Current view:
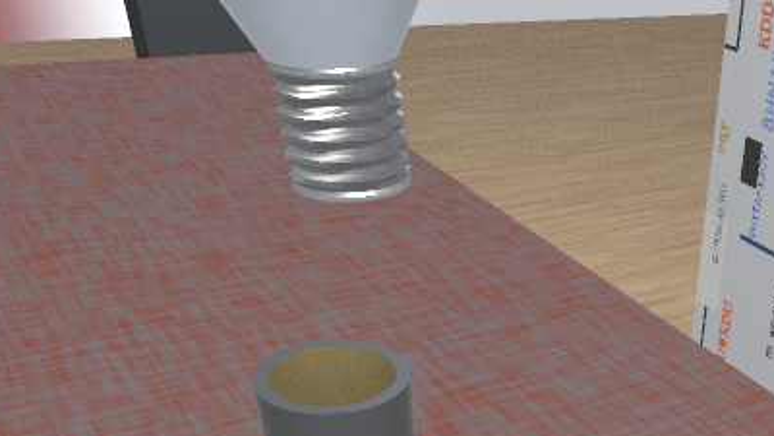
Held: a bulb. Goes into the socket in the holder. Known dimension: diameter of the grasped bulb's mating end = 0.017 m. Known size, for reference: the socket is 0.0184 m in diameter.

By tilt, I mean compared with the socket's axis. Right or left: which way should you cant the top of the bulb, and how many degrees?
Right, 3 degrees

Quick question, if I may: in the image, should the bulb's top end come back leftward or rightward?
It should come back 3° rightward.

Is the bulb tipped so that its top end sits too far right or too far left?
left

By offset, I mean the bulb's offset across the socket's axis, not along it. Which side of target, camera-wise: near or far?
Far.

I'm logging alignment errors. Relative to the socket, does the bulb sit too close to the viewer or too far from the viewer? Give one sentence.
It sits too far from the viewer.

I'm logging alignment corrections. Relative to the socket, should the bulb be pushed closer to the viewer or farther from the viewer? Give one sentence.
It should be pushed closer to the viewer.

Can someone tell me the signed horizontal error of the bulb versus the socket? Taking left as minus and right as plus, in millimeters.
+6.1 mm

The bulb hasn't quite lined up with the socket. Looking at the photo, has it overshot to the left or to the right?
It has overshot to the right.

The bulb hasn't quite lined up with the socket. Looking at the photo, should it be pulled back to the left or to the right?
It should be pulled back to the left.
